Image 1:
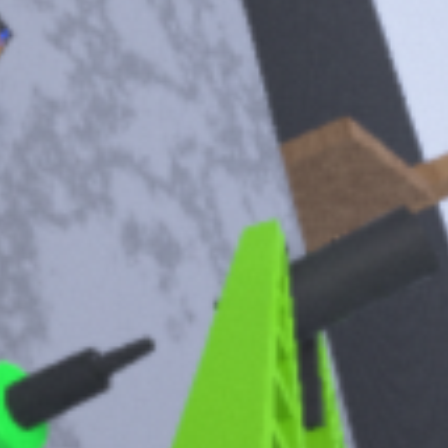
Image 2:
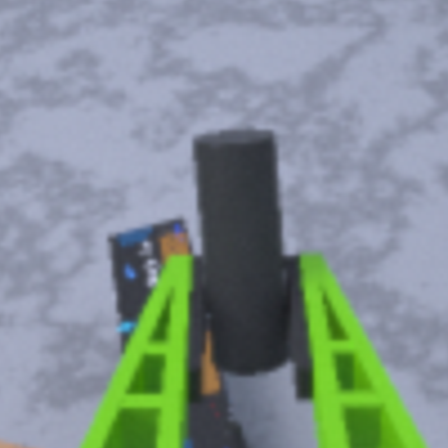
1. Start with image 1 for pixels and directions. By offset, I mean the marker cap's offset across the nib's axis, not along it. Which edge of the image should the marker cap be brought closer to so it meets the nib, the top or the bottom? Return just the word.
top
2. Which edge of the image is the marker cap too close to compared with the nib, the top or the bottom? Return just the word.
bottom
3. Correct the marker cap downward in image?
No
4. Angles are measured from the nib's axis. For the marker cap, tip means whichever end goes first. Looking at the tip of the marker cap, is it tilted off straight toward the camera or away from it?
Toward
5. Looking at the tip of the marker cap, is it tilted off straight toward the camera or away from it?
Toward
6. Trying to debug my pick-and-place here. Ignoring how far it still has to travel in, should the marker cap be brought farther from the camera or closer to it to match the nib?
Closer
